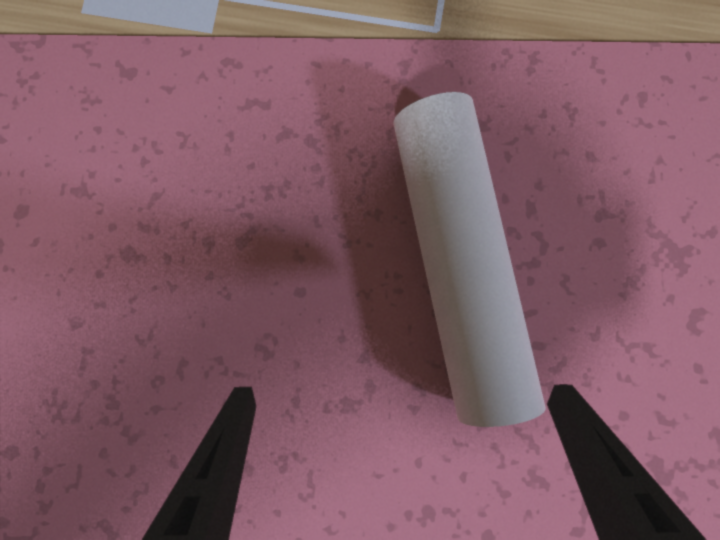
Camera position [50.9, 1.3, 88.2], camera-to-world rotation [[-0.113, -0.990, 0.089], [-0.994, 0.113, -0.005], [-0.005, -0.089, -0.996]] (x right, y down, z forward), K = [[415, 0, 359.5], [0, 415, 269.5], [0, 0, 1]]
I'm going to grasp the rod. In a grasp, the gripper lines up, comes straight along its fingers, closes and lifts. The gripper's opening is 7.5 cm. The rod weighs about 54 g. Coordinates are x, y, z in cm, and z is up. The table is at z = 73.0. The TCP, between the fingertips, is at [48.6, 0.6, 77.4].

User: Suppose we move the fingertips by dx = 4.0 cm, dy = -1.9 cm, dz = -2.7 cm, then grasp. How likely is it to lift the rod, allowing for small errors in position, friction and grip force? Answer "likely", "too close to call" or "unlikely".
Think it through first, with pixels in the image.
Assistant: Open fingertips: [321, 247] and [550, 245]
Their height above the table: 1.7 cm
Way in: clear.
The fingers overlap it by 1.7 cm from their tips.
Width at the pads: 2.7 cm
Once gripped, the pads press on it about 15° from head-on.
Weight: about 54 g
Center of mass: [465, 258]
The pads can hold that.
Answer: likely

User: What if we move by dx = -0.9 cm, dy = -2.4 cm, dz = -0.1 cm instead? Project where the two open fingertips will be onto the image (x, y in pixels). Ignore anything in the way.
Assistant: [354, 421] and [649, 419]
